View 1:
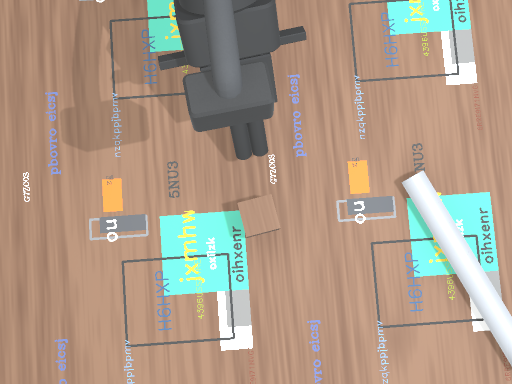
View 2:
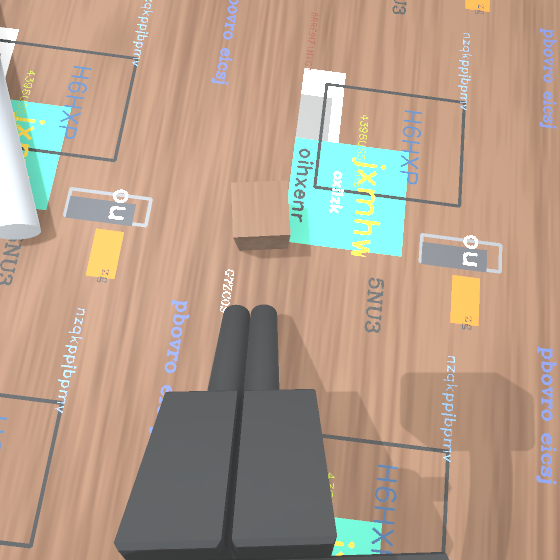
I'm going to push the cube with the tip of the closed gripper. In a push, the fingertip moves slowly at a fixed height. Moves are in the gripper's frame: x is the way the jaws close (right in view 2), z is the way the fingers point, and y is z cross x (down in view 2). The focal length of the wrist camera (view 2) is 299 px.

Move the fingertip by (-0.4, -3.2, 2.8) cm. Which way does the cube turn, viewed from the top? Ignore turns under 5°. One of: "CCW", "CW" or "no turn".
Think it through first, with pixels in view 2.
The push goes from (250, 321) to (243, 232).
In view 2, it goes mostly up.
The center of mass is at (261, 218).
The push's line passes left of the center of mass.
Pushing up, left of the center of mass, turns it clockwise.
Answer: CW
